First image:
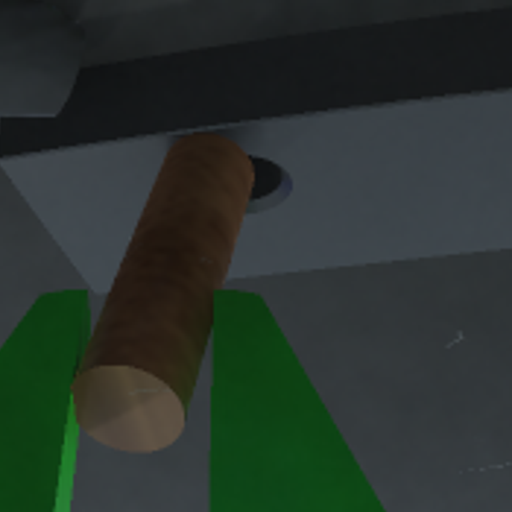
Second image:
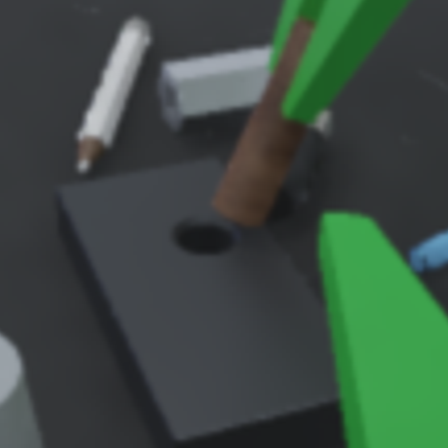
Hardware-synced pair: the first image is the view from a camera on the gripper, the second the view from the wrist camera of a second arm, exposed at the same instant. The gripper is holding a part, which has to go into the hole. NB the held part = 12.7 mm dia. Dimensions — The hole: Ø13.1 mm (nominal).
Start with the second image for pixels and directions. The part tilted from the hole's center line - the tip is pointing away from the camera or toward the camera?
toward

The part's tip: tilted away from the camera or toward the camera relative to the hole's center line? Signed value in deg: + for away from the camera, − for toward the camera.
-14

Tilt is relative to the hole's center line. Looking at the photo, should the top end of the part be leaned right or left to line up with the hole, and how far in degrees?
Left, 22°

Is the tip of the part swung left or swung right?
It's swung left.

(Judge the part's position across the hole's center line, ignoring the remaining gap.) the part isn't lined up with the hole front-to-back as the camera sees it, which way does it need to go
forward, toward the camera

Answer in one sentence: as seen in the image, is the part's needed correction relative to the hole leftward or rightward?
Its needed correction is leftward.

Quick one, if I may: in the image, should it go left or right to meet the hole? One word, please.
left
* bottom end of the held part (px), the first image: [208, 172]
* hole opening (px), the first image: [237, 185]
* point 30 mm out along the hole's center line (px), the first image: [237, 377]
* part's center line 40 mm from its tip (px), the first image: [141, 364]
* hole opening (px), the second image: [205, 234]
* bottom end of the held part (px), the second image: [237, 212]
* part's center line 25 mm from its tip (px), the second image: [281, 117]
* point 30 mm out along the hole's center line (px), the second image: [206, 121]
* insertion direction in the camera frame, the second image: [0.02, 0.82, 0.58]
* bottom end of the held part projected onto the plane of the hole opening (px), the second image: [237, 223]
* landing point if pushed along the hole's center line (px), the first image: [208, 155]

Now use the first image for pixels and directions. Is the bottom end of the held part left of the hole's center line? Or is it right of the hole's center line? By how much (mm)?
left, 4.1 mm

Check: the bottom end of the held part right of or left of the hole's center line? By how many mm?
left, 4.1 mm

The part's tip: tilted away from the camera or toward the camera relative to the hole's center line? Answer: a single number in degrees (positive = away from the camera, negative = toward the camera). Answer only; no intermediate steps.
+24

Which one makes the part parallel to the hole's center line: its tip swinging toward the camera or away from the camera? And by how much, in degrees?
toward, 24°
